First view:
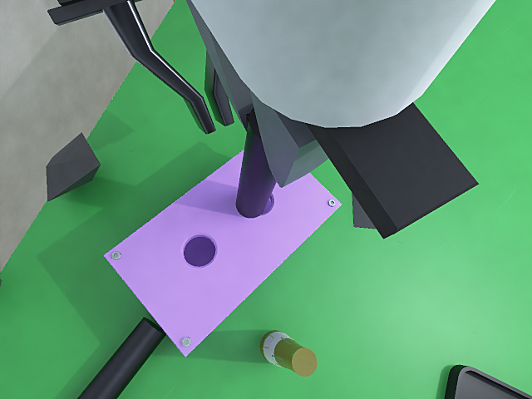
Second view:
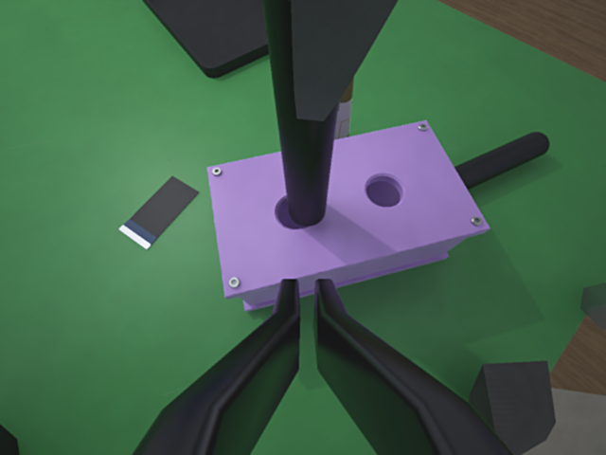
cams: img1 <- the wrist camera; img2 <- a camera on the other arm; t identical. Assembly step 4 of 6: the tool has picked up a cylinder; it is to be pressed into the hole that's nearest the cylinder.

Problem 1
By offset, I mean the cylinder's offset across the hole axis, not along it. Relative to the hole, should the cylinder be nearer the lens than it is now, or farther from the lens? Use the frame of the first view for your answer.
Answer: Farther
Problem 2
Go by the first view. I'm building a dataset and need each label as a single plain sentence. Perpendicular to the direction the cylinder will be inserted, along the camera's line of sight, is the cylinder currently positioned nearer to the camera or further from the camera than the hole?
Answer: It is positioned nearer to the camera.
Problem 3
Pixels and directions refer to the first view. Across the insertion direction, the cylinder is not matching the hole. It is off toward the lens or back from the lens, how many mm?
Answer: Toward the lens, 4.3 mm.
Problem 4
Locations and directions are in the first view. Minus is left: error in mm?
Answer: -4.2 mm
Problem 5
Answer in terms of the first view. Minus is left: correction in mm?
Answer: 4.2 mm
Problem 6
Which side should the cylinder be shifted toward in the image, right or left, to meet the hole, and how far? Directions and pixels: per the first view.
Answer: Right, 4.2 mm
